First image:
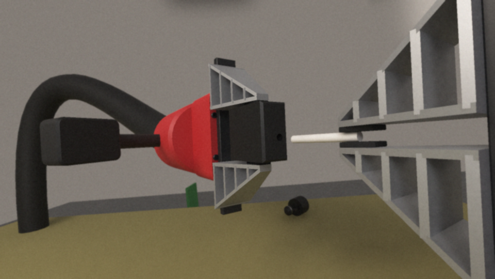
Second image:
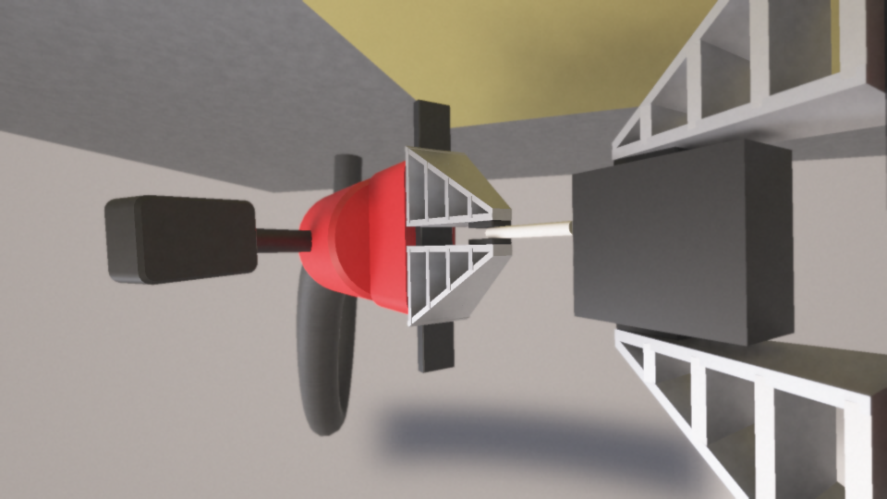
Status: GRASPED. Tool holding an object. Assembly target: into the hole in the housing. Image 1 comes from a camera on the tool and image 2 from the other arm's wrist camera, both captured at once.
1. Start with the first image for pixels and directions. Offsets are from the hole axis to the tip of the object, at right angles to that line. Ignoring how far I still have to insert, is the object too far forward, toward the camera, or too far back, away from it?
It's too far back.
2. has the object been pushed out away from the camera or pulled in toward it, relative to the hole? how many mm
pushed out away from the camera, 1.2 mm
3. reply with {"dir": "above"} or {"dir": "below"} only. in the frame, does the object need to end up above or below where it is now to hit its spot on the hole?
{"dir": "above"}
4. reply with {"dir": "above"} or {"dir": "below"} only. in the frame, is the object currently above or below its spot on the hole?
{"dir": "below"}
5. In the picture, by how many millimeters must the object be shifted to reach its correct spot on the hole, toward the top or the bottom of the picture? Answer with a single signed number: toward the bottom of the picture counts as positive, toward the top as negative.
-1.6 mm
